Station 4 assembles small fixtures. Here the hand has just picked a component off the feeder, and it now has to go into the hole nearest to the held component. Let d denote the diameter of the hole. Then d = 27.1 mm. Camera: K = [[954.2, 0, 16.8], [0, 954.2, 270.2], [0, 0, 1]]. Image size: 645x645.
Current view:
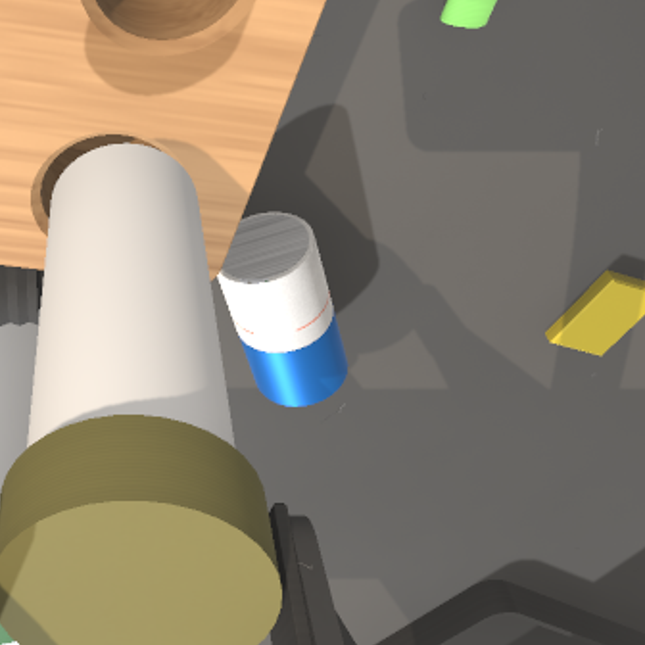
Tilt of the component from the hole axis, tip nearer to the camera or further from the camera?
Further
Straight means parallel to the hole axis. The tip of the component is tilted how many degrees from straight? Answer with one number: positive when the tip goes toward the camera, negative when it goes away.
-7°
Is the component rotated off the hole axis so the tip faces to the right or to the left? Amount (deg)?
3° right
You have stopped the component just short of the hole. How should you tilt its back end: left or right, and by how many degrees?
Right, 3°
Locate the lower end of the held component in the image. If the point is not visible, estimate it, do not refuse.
x=123, y=206
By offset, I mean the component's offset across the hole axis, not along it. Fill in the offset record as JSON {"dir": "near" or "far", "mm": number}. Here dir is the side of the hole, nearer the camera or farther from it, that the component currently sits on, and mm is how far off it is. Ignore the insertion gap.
{"dir": "near", "mm": 10}
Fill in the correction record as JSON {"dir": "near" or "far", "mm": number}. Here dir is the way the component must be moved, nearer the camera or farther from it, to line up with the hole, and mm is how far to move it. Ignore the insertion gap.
{"dir": "far", "mm": 10}
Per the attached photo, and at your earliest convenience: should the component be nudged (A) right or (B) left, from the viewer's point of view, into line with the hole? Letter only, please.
B
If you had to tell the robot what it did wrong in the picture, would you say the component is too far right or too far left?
I'd say it's too far right.
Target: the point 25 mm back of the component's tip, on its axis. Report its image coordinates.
x=125, y=289
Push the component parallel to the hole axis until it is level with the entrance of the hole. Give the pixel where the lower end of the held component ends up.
x=116, y=154
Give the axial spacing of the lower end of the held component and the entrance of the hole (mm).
16
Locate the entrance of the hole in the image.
x=109, y=198
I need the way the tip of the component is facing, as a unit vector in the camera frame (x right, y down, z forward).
[0.08, -0.57, 0.82]
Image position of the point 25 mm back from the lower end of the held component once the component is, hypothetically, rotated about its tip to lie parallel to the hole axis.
x=136, y=303
